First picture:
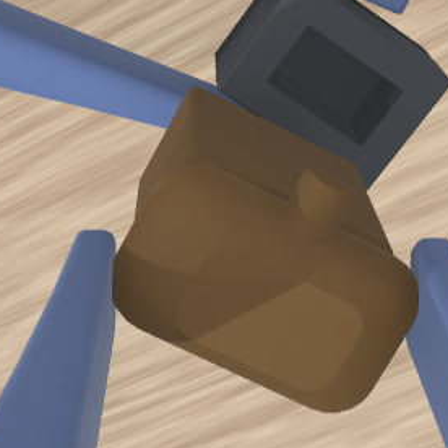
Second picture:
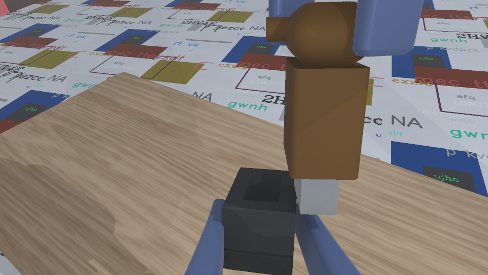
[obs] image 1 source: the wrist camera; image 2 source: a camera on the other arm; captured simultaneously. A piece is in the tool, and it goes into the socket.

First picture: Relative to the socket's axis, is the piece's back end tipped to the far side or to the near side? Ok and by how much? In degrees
0°
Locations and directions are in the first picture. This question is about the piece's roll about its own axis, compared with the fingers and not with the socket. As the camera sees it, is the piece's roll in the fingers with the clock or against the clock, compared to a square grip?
with the clock
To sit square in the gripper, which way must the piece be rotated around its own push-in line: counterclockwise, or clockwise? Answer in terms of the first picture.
It must be rotated counterclockwise, by 26 degrees.
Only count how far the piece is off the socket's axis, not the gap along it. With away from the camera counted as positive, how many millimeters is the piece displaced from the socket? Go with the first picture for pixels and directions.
5.6 mm
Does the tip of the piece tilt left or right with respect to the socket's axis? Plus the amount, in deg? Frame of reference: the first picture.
left, 1°
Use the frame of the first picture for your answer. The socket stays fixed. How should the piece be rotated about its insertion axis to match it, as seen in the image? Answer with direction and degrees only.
clockwise 8 degrees
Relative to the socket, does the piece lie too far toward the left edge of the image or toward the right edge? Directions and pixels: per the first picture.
It lies too far toward the left edge.
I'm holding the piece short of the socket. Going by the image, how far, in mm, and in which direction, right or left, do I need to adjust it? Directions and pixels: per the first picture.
16.3 mm, right
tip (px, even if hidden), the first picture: [243, 146]
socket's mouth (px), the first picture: [335, 86]
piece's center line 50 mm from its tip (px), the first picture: [265, 293]
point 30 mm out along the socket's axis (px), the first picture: [364, 152]
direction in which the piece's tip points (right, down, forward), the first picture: [-0.02, -0.24, 0.97]
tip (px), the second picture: [313, 199]
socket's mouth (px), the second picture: [264, 187]
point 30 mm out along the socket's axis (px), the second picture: [265, 99]
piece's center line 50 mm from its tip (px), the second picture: [324, 30]
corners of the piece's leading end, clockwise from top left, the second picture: [294, 186], [324, 187], [335, 214], [300, 214]
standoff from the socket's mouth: 0.2 mm
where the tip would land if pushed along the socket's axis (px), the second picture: [313, 200]
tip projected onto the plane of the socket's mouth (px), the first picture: [243, 146]
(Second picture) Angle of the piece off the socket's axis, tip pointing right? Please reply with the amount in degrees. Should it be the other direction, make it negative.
1
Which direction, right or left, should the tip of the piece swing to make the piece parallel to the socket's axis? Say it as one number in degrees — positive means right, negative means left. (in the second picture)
-1
